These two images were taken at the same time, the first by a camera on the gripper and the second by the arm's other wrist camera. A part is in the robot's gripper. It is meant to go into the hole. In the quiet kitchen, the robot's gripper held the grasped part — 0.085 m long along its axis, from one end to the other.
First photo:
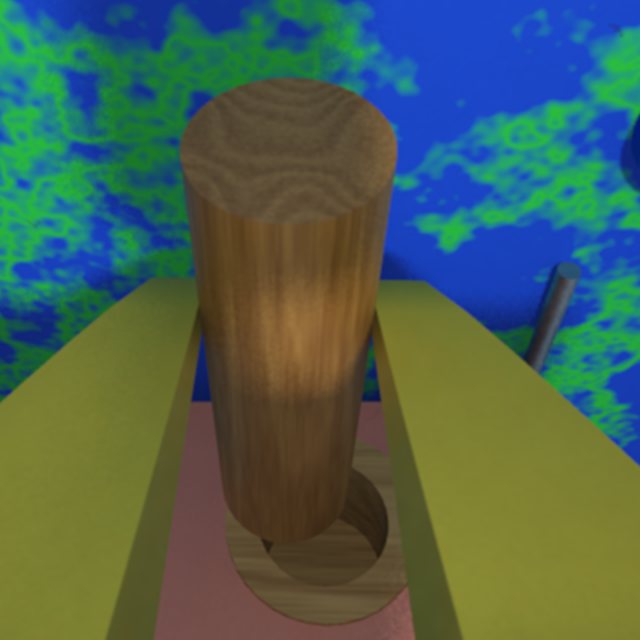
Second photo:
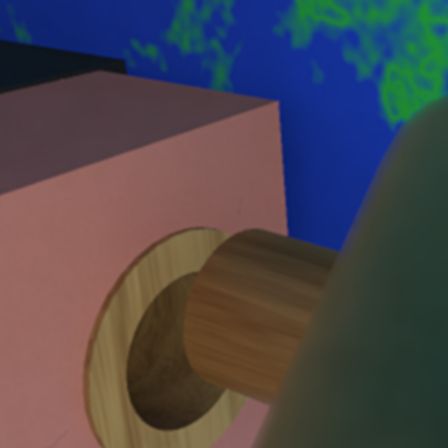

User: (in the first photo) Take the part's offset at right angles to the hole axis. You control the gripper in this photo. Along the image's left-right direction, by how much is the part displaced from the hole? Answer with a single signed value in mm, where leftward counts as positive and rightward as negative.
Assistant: +6.9 mm

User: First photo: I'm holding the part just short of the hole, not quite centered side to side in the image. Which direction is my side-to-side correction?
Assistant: Rightward.

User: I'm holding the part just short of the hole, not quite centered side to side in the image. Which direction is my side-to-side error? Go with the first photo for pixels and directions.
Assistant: Leftward.

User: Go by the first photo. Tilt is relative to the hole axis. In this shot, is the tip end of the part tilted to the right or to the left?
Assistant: It's tilted to the left.

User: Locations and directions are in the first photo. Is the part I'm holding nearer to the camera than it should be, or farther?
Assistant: It's farther than it should be.

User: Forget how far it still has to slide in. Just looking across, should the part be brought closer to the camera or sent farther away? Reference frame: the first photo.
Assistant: closer
